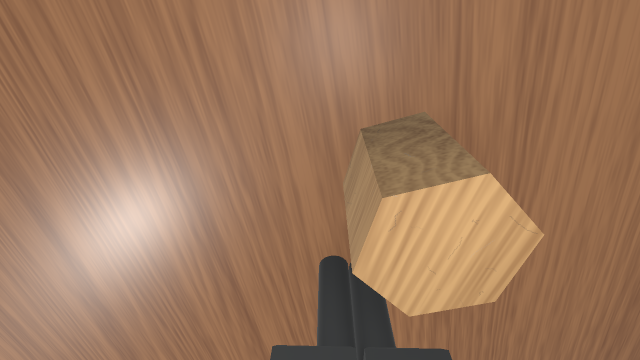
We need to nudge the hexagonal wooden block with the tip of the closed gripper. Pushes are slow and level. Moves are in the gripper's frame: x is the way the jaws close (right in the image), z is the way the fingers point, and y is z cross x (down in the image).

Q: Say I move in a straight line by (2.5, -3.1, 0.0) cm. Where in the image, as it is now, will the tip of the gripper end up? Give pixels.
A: (429, 207)

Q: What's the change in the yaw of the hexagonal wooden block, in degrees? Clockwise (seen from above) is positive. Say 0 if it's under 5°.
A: -31

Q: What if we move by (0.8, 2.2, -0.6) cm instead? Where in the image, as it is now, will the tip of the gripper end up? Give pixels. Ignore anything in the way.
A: (367, 328)
